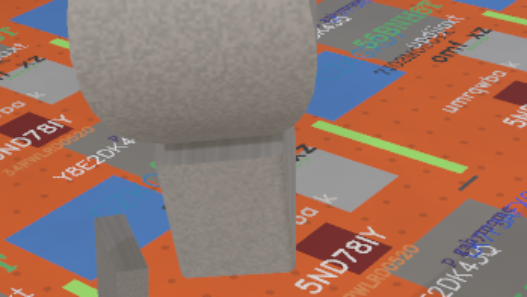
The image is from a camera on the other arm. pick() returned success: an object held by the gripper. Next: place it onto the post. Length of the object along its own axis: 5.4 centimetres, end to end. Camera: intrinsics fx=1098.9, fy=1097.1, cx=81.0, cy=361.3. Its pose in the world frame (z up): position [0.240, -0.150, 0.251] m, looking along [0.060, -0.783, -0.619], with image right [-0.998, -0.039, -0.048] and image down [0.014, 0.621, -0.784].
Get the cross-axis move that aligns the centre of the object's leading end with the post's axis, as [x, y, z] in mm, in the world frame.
[15.4, 1.3, 0.0]
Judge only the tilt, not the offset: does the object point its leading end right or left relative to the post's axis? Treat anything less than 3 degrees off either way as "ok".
right
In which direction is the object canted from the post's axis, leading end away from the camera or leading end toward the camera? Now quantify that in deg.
away, 16.6 degrees
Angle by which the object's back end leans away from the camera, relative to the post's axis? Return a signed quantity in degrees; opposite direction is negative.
-16.6
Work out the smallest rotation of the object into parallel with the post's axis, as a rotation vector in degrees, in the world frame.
[16, -10, 0]
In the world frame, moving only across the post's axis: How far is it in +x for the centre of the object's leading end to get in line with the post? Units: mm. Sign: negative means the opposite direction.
+15
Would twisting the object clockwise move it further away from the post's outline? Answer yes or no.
Yes
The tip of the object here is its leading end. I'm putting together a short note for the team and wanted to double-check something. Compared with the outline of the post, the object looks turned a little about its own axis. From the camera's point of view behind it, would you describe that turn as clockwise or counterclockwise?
Clockwise
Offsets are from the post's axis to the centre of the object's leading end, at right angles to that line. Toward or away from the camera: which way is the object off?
Away from the camera
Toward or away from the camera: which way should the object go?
Toward the camera
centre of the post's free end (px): (120, 241)
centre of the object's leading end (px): (240, 205)
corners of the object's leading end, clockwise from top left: (191, 144), (295, 135), (295, 273), (180, 280)
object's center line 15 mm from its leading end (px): (226, 117)
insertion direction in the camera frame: [0.05, 0.78, 0.62]
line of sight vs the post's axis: 57.9 degrees
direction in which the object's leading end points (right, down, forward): [0.22, 0.57, 0.79]
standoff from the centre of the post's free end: 4 mm
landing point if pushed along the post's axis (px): (239, 234)
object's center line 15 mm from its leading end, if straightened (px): (245, 95)
